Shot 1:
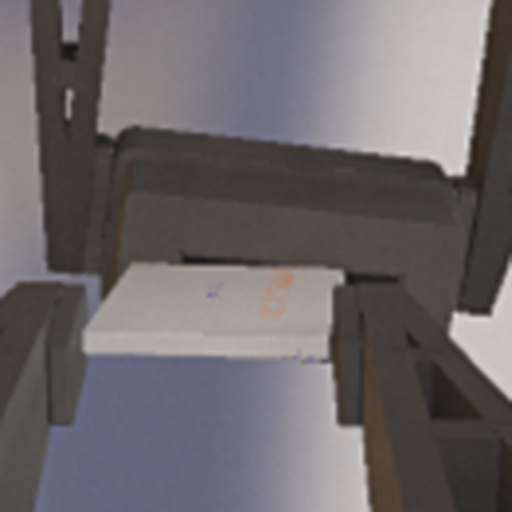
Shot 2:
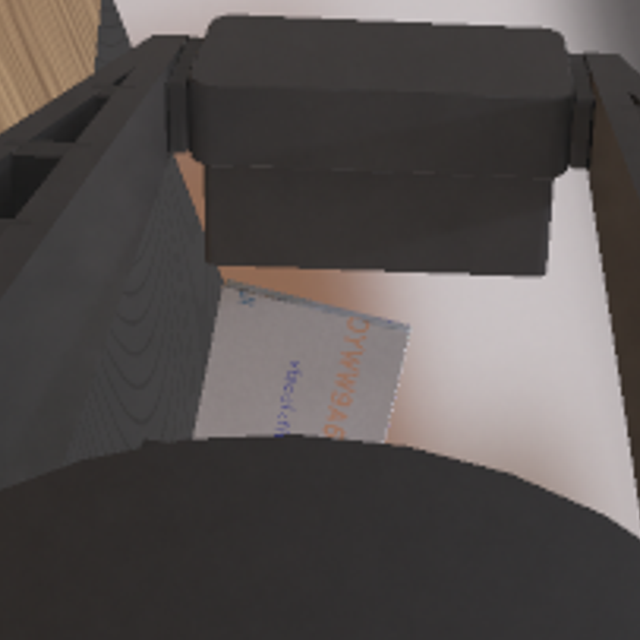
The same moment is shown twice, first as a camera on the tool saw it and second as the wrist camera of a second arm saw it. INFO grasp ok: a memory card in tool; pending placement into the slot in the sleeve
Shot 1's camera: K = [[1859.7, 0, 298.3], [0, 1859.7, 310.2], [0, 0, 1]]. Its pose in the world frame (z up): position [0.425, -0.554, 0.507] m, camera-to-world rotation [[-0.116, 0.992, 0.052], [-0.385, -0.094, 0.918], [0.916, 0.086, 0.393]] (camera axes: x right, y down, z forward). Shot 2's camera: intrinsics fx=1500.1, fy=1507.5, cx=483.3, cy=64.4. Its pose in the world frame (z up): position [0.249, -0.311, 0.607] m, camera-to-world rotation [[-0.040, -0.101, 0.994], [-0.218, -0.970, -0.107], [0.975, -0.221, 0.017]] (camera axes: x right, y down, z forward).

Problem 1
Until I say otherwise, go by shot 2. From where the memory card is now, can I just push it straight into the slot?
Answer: Not yet. Swing the memory card's rear end 10 degrees right and 5 degrees farther from the camera, pivoting on its leading end. Twist it 7 degrees clockwise, as seen from its rear end. Move the memory card 7.5 mm right and 3.1 mm farther from the camera. Then slide it straight in.
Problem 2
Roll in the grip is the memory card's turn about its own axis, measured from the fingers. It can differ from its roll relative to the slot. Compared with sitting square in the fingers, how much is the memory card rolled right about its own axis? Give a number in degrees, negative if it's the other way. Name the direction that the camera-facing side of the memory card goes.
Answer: 0
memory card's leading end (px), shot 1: [236, 275]
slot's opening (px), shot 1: [289, 284]
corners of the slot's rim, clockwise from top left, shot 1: [182, 256], [399, 279], [393, 312], [177, 290]
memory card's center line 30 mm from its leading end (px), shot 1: [207, 341]
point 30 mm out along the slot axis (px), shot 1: [314, 382]
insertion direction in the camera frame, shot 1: [-0.09, -0.35, 0.93]
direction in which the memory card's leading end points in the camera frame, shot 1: [0.07, -0.23, 0.97]
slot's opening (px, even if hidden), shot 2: [379, 232]
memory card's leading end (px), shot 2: [318, 305]
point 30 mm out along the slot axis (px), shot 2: [373, 431]
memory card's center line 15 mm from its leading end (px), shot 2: [295, 410]
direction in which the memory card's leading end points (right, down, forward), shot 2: [0.22, -0.93, -0.28]
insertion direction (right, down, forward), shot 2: [0.05, -0.92, -0.38]
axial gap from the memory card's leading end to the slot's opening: 8.7 mm
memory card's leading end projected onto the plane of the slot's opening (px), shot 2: [318, 244]
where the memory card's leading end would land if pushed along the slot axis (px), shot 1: [232, 250]
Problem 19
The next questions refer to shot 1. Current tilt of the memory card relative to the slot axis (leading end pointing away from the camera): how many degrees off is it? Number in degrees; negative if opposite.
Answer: 9
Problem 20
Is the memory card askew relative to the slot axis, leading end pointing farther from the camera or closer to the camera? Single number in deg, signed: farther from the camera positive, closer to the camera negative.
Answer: 9
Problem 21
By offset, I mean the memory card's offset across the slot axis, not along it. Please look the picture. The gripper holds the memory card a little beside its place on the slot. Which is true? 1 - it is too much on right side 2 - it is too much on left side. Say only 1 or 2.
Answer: 2
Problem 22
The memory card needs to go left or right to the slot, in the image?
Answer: Right
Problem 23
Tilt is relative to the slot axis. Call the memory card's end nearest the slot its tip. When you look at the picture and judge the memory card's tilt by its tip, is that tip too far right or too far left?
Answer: The tip is too far right.
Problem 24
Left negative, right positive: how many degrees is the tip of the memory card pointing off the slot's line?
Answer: 7°
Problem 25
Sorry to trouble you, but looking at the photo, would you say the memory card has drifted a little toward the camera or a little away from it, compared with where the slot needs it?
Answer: toward
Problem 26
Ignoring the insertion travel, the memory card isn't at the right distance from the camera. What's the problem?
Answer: It's too close to the camera.
